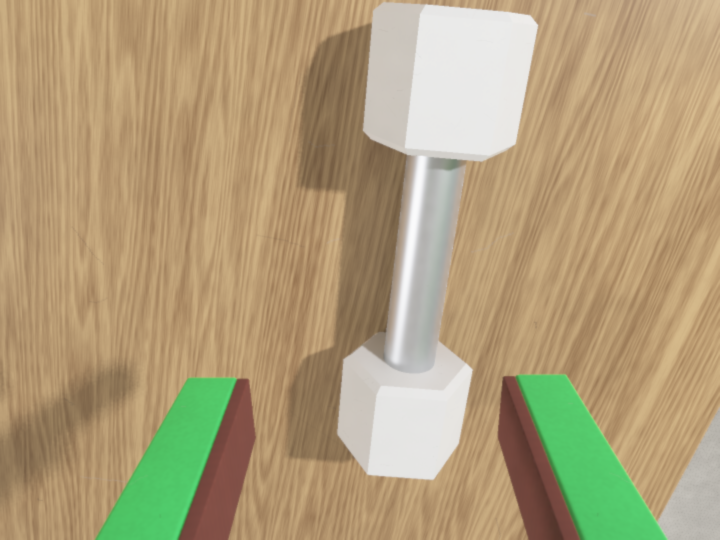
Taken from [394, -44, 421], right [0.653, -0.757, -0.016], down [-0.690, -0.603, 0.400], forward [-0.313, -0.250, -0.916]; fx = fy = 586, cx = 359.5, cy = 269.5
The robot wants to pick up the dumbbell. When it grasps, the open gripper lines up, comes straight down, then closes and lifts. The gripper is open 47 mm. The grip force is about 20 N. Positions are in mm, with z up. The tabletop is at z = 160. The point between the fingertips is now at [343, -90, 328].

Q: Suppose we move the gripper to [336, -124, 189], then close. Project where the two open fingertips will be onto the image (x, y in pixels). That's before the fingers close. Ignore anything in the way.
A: [367, 260] and [478, 259]

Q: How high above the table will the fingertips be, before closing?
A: 29 mm

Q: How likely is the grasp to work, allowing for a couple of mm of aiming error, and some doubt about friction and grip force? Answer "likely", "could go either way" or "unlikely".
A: could go either way

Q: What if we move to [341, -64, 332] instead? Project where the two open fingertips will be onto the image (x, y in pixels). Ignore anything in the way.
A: [125, 348] and [391, 345]

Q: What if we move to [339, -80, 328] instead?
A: [200, 395] and [448, 393]
